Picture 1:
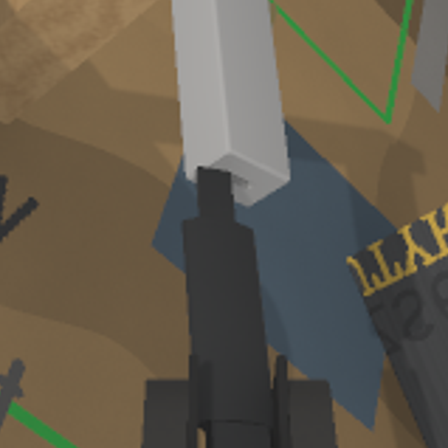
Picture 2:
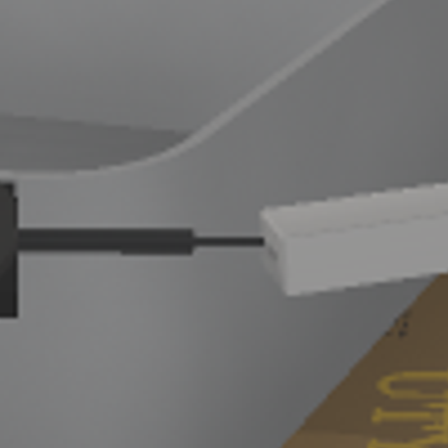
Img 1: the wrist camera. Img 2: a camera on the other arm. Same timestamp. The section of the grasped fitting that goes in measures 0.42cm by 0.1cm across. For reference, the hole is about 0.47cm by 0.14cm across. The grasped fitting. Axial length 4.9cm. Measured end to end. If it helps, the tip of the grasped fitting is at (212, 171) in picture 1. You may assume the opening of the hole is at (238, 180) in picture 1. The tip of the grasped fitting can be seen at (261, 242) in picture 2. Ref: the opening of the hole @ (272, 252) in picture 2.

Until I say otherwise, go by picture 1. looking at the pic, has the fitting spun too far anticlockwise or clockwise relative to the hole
anticlockwise
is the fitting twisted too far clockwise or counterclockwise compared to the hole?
counterclockwise
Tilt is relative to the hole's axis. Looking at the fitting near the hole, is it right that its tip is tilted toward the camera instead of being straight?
No
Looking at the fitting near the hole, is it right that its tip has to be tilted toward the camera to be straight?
Yes
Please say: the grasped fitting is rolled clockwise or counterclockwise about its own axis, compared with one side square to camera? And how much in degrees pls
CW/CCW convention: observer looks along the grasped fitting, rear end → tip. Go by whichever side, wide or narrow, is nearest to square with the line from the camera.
Can't tell exactly from this view: probably between 35° clockwise and 0°. A closer look or another angle would help.
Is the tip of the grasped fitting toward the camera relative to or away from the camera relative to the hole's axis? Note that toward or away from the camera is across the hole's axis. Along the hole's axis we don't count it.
Toward
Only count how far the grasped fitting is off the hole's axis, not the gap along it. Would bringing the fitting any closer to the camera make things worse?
Yes
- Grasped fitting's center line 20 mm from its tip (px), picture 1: (225, 301)
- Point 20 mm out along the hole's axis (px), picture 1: (253, 324)
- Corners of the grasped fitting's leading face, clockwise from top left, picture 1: (197, 165), (230, 171), (228, 177), (195, 171)
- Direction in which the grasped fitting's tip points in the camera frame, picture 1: [-0.08, -0.82, 0.57]
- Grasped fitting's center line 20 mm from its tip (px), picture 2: (106, 241)
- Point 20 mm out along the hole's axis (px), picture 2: (118, 275)
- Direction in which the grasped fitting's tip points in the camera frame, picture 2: [0.99, 0.01, 0.11]
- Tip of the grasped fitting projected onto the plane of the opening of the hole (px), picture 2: (263, 241)
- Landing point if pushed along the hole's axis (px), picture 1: (212, 169)
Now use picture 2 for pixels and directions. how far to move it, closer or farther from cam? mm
closer, 4.1 mm
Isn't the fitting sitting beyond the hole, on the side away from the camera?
Yes
